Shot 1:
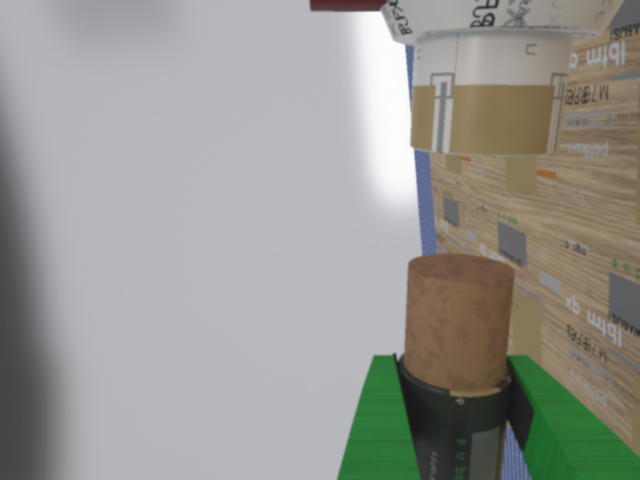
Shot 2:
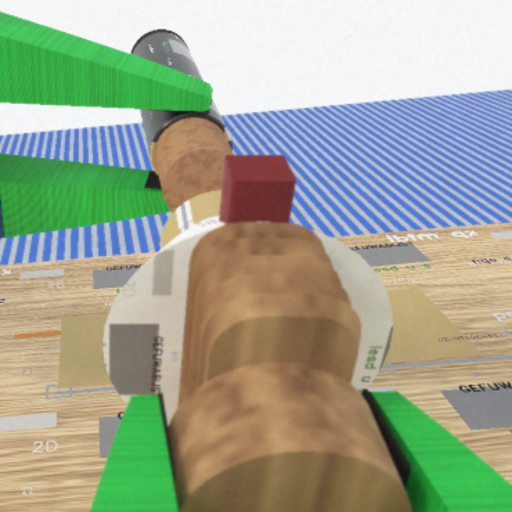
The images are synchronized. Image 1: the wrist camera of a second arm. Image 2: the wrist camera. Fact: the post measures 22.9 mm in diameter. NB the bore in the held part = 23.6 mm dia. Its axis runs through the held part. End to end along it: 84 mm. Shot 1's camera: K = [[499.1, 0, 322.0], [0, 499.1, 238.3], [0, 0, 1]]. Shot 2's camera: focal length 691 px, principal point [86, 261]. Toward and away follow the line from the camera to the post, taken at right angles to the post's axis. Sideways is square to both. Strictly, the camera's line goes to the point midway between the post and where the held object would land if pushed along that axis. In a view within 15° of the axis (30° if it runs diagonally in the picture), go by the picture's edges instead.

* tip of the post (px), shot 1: [459, 266]
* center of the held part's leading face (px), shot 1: [481, 148]
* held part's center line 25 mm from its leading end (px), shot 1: [492, 20]
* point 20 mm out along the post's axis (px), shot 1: [465, 177]
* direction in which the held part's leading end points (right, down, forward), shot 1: [-0.01, 0.96, 0.27]
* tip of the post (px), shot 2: [202, 186]
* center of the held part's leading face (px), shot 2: [219, 242]
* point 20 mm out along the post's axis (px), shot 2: [214, 221]
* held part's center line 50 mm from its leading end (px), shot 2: [252, 376]
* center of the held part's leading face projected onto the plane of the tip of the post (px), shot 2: [203, 195]
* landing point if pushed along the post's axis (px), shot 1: [472, 266]
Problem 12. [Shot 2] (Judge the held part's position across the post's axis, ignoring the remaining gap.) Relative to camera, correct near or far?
Near
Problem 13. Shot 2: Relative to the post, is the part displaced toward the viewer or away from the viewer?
Away from the viewer
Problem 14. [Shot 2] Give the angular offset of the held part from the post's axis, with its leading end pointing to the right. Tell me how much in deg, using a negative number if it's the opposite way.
+2
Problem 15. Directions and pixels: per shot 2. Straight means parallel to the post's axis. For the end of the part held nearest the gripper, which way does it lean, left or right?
left
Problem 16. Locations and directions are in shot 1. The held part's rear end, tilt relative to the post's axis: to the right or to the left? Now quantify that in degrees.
right, 1°
